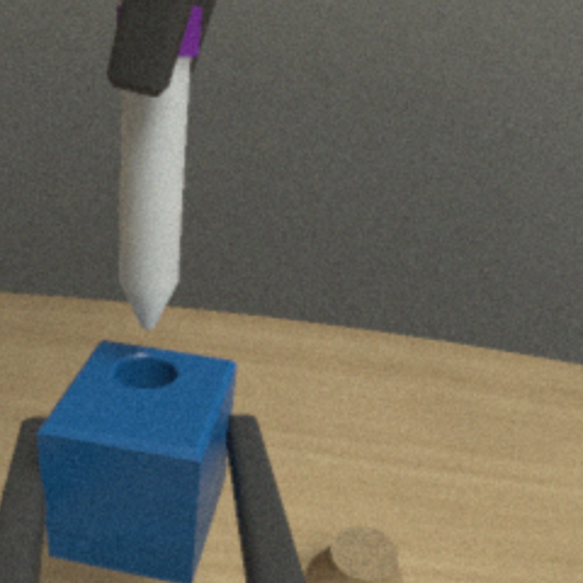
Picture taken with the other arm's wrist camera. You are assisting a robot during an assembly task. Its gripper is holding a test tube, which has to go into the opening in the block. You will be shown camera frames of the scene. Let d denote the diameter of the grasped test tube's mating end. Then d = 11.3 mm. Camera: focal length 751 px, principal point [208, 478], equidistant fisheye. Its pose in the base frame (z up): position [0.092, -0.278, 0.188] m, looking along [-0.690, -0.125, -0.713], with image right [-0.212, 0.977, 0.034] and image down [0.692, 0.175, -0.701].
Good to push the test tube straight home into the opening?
Yes. It's lined up and straight, so slide it straight in.
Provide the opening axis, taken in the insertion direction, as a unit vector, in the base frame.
[0.12, -0.01, -0.99]
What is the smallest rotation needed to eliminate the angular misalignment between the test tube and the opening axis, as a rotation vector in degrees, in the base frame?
[0, 0, 0]
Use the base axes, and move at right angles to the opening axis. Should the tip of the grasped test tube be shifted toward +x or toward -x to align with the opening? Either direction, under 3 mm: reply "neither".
neither
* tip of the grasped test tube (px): [147, 326]
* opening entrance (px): [145, 370]
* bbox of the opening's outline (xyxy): [114, 354, 177, 387]
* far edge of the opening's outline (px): [146, 354]
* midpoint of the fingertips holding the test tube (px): [151, 81]
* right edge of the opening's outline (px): [177, 371]
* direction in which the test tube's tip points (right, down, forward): [-0.06, 0.78, 0.63]
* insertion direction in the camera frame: [-0.07, 0.78, 0.63]
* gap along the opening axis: 11 mm
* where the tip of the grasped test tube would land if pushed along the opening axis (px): [146, 371]
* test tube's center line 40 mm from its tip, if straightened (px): [154, 128]
